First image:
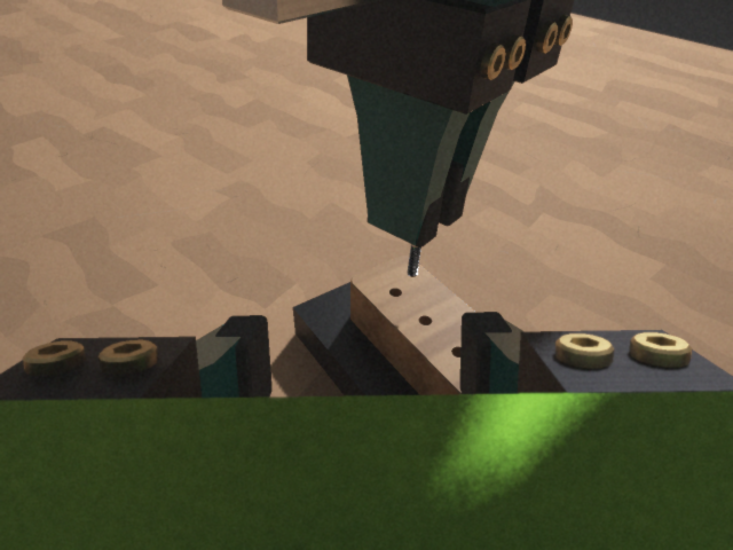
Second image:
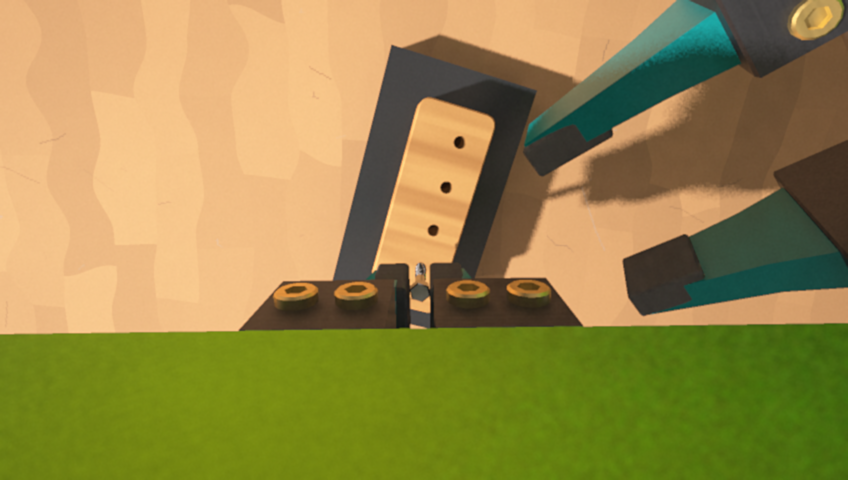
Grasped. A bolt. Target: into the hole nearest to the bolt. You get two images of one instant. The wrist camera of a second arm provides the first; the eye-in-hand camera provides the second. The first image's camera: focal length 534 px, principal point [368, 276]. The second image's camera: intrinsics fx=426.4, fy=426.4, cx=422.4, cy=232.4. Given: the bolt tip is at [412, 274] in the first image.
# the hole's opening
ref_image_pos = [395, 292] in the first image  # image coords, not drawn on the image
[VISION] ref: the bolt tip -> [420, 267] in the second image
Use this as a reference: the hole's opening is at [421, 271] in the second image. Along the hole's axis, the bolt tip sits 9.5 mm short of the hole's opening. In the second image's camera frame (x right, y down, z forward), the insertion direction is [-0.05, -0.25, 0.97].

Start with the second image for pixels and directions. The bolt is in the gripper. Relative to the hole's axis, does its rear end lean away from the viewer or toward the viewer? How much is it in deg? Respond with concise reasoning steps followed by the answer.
If it were straight, the bolt would be seen about 19° from end-on
It's seen about 19° from end-on
Its rear end leans 19 - 19 = 0°
Answer: 0 degrees
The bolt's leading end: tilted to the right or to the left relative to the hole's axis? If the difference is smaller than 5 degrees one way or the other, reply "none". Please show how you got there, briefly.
Leading end at [420, 267]
10 mm back along its center line: [420, 279]
If it were straight, that would be at [422, 279]
The difference has a component of 2.0 px to the left
At about 3.7 px/mm, that's 2.0 / 3.7 = 0.5 mm
Its rear end leans asin(0.5 / 10) = 3° that way, so its leading end points to the right
Answer: none
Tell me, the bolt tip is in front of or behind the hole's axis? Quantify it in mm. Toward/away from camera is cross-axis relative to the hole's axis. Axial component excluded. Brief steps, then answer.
The second image: leading end at [420, 267], hole at [421, 271]
The first image: leading end at [412, 274], hole at [395, 292]
Let g be the gap along the axis, d the offset away from the second image's camera, and s the offset to the right in the second image
s ≈ 0.1 mm
In the second image it looks -1.3 mm out along the axis: 0.34 g + 0.94 d = -1.3
In the first image it looks 5.5 mm out along the axis: 0.73 g + 0.31 d - 0.61 s = 5.5
Solving: g = 9.7 mm, d = -4.9 mm
Answer: In front, 4.9 mm
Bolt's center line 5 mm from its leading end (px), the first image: [414, 259]
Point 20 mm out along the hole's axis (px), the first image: [399, 238]
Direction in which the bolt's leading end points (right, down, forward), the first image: [-0.06, 0.78, 0.63]
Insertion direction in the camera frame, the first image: [-0.02, 0.75, 0.66]
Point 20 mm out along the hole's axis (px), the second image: [424, 296]
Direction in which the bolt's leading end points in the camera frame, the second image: [0.01, -0.25, 0.97]
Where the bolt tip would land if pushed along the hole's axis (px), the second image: [419, 257]
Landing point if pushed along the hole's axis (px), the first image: [409, 298]
